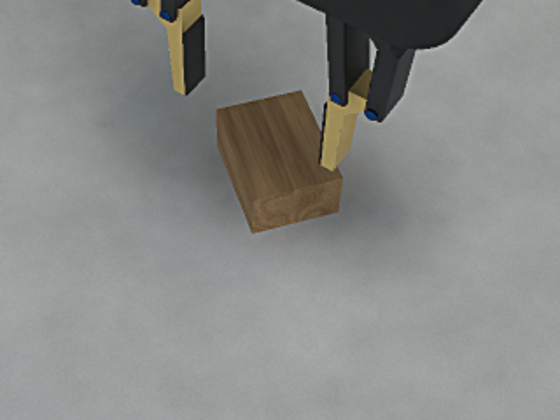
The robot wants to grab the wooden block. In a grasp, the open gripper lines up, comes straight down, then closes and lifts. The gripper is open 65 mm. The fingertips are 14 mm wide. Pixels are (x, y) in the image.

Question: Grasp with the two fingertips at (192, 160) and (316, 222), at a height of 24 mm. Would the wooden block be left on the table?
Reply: Yes.
